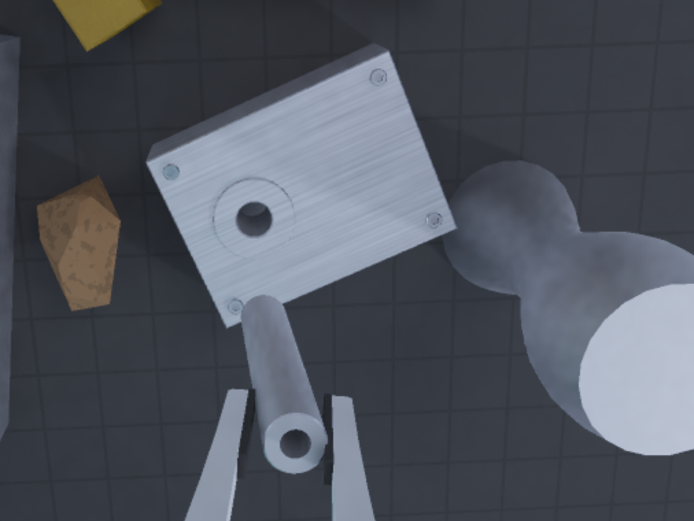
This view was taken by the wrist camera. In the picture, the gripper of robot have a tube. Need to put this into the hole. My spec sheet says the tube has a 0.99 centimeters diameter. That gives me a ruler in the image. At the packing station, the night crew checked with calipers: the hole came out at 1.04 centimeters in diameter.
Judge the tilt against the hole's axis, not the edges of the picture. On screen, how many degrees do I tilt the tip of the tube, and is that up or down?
3°, up

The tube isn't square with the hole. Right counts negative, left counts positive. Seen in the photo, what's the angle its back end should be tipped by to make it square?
2°

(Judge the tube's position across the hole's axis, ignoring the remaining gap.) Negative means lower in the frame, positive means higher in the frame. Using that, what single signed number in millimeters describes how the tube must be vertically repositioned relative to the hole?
+3 mm

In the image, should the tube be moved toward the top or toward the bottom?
Top
